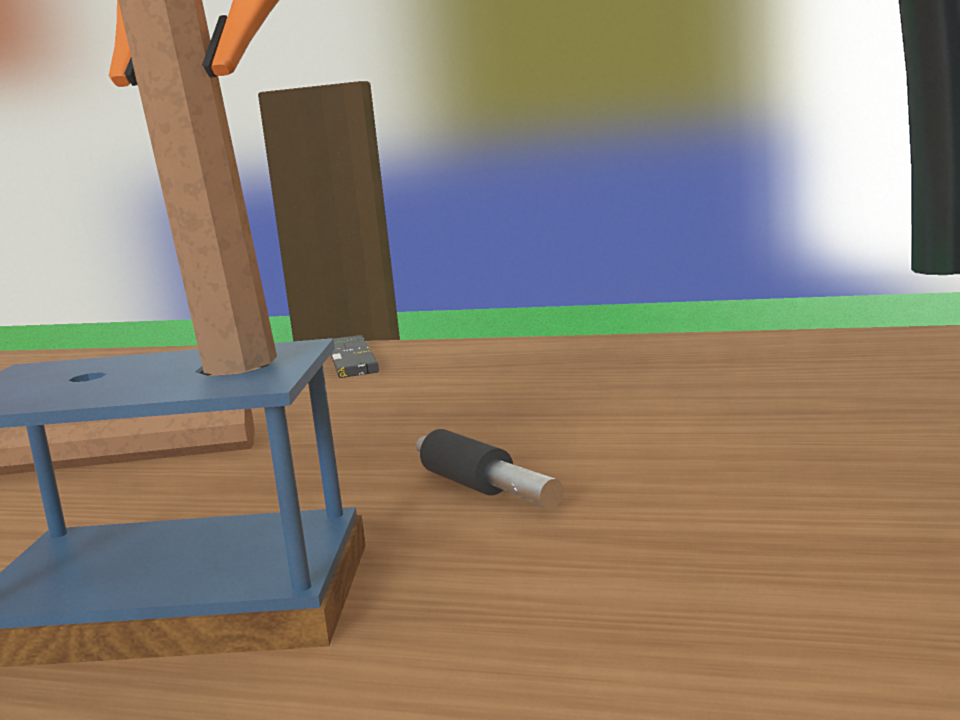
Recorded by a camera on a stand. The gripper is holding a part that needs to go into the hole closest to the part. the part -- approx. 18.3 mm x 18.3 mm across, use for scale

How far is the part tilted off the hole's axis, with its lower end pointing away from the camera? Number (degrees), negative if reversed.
-1
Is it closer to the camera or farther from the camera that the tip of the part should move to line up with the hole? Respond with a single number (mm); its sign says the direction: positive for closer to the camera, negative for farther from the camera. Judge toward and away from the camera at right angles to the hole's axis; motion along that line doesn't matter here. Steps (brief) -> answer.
Lower end at (240, 364), hole at (234, 365)
Gap along the axis ≈ 0.7 mm
Pushed straight in, it lands at (241, 367)
Its miss has a component of 2.6 px closer to the camera
Scale that way ≈ 0.8 px/mm
Offset = 2.6 / 0.8 = 3.2 mm
=> -3.2
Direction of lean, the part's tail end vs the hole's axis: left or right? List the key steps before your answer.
Lower end at (240, 364)
50 mm back along its center line: (200, 178)
If it were straight, that would be at (211, 177)
The difference has a component of 11.4 px left
At about 4.0 px/mm, that's 11.4 / 4.0 = 2.8 mm
Its tail end leans asin(2.8 / 50) = 3° that way, so its lower end points right
=> left
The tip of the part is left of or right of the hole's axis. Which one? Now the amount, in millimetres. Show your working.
Lower end at (240, 364), hole at (234, 365)
Gap along the axis ≈ 0.7 mm
Pushed straight in, it lands at (241, 367)
Its miss has a component of 6.3 px right
Scale that way ≈ 3.79 px/mm
Offset = 6.3 / 3.79 = 1.7 mm
=> 1.7 mm right
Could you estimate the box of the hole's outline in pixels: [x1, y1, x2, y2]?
[198, 356, 270, 374]
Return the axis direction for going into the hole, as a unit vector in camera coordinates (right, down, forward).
[0.09, 0.96, 0.25]
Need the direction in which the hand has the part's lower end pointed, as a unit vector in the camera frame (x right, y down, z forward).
[0.15, 0.96, 0.24]
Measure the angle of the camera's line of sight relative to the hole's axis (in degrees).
78
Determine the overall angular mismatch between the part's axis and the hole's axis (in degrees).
3
